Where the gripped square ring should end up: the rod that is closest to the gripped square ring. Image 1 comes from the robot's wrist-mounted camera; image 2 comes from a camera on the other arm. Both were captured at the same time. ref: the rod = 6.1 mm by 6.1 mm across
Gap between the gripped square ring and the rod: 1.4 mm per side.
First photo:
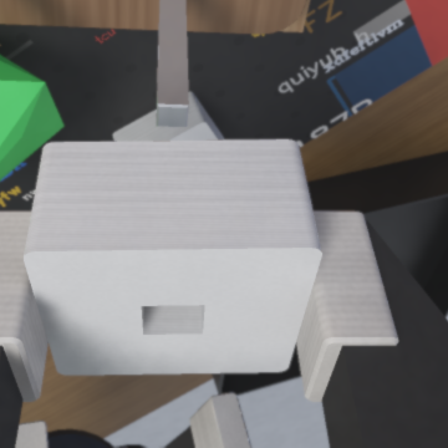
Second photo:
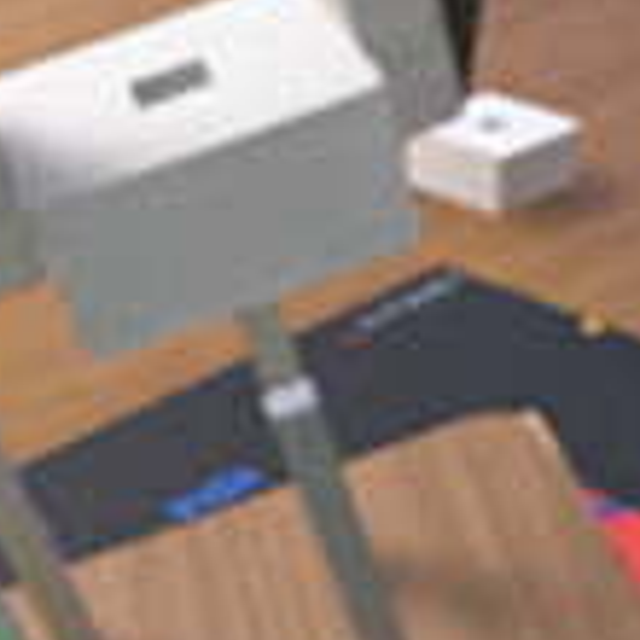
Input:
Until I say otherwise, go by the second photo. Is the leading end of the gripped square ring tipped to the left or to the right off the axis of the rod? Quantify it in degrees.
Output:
left, 1°

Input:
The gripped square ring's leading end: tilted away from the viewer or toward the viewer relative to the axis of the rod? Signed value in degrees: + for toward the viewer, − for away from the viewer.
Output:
-2

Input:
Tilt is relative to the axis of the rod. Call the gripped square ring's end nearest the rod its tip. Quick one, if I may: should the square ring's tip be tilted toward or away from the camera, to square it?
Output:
Toward

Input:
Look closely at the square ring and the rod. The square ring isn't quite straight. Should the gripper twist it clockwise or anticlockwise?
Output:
clockwise

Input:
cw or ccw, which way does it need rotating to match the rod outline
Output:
cw
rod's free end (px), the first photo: [172, 117]
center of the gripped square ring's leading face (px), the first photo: [171, 214]
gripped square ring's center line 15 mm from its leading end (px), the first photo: [172, 299]
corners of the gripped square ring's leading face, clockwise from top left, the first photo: [41, 140], [300, 137], [272, 271], [70, 274]
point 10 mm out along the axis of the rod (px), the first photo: [172, 156]
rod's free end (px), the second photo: [289, 398]
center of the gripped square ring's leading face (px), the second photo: [224, 232]
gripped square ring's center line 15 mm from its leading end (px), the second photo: [180, 110]
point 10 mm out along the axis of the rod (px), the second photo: [263, 329]
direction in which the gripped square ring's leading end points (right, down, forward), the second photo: [0.22, 0.74, 0.64]
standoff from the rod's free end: 23.0 mm
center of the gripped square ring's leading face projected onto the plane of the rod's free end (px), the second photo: [288, 398]
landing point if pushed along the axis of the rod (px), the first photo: [171, 116]
